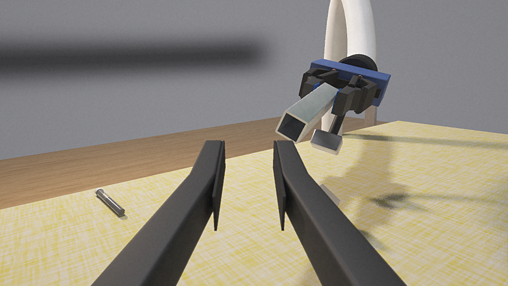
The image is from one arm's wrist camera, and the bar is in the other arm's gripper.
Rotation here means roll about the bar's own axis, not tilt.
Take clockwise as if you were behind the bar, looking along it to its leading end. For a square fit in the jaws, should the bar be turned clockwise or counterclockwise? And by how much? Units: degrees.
14° clockwise

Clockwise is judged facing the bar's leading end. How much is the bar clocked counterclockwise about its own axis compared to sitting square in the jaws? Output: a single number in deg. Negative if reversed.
-14

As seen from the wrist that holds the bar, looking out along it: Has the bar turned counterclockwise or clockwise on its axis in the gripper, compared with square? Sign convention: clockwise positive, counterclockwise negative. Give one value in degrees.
-14

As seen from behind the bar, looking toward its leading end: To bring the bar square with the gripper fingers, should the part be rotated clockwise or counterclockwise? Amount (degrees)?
14° clockwise
